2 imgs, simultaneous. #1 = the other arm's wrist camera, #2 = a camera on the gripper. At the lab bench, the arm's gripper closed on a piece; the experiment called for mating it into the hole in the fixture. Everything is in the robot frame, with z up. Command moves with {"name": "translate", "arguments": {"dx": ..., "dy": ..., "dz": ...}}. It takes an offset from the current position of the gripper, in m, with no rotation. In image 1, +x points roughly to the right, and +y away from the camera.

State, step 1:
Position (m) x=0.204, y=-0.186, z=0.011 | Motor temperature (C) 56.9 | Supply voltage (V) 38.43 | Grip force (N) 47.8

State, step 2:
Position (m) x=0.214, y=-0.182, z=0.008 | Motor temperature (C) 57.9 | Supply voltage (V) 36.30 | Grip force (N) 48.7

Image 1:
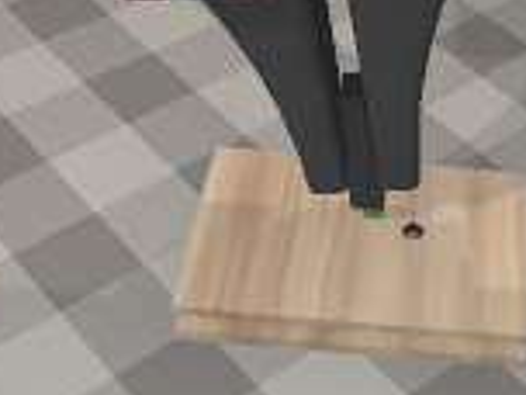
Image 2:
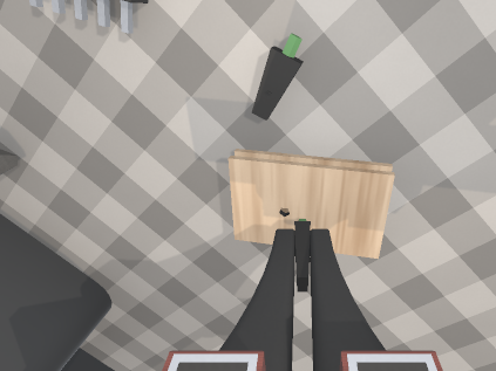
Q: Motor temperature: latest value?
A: 57.9 C

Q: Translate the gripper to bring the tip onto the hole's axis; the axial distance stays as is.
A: {"name": "translate", "arguments": {"dx": 0.007, "dy": -0.003, "dz": 0.000}}
